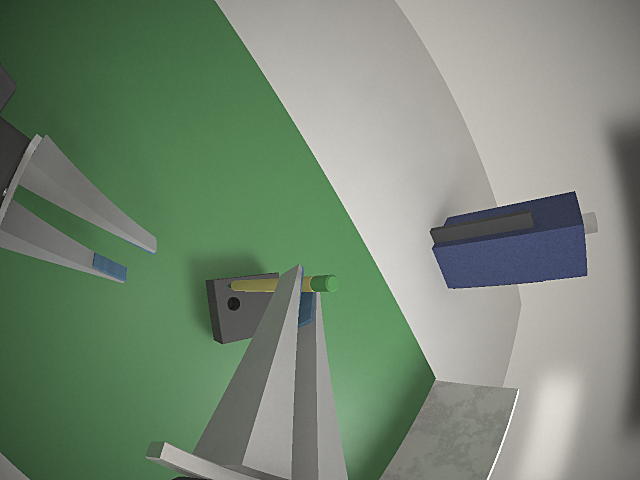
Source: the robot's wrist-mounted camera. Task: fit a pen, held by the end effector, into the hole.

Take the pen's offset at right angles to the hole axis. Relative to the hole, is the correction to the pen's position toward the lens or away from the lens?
Away from the lens
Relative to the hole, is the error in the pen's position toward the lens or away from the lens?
Toward the lens
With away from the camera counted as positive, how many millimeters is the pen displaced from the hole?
-20 mm
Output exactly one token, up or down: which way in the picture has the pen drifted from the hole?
up
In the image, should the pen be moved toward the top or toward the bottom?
Bottom
